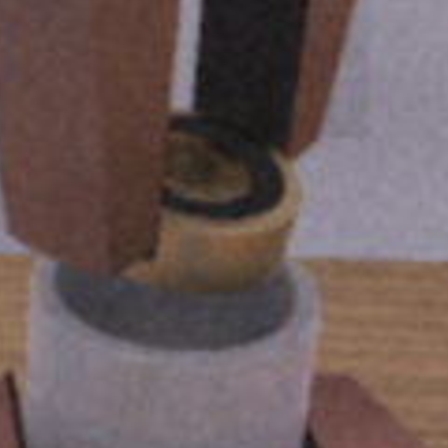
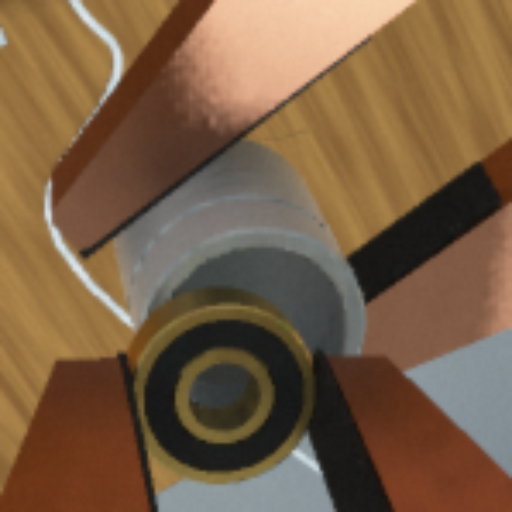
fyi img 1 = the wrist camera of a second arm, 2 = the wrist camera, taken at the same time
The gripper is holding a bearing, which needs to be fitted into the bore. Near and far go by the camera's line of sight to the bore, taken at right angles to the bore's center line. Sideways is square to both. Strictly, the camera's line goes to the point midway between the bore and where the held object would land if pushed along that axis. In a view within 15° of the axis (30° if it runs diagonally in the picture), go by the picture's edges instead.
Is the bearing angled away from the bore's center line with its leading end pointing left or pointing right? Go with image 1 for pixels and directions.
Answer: left
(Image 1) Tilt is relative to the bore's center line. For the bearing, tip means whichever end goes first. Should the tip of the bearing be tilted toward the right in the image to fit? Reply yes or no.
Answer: yes
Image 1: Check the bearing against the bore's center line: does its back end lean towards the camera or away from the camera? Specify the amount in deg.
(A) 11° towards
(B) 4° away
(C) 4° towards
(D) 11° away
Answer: C
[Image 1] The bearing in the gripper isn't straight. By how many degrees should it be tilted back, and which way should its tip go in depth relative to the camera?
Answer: 4°, tip toward the camera
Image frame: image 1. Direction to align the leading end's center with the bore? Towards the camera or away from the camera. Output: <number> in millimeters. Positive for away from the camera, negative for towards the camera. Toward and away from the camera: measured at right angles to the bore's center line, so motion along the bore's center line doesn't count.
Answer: -4.9
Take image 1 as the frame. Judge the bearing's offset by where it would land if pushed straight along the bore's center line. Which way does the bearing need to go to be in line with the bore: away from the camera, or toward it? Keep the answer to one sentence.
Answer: It needs to go toward the camera.
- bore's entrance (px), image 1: (176, 285)
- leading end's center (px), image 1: (173, 227)
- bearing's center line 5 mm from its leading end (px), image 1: (188, 172)
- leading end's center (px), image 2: (215, 375)
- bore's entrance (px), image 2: (253, 335)
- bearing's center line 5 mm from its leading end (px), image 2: (223, 394)
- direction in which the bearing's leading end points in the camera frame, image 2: [0.03, -0.38, 0.92]
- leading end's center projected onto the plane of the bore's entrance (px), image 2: (211, 363)
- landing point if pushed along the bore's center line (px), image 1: (171, 253)
